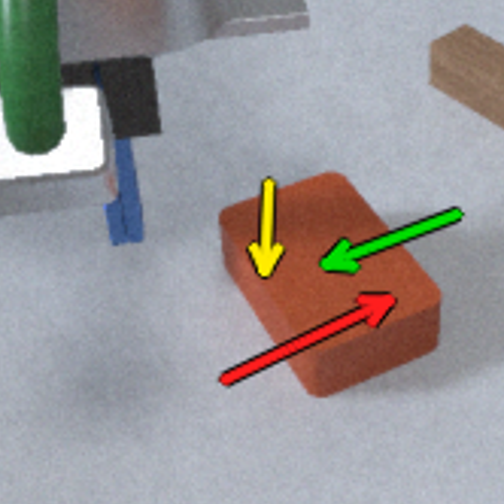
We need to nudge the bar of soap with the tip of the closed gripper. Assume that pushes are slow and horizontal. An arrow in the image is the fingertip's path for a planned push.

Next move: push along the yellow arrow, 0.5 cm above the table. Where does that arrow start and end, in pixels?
From (269, 183) to (264, 271)

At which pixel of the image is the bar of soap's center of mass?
(326, 277)

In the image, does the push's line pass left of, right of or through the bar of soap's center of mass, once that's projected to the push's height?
Left of it

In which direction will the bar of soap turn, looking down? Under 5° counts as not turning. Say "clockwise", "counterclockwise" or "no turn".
counterclockwise
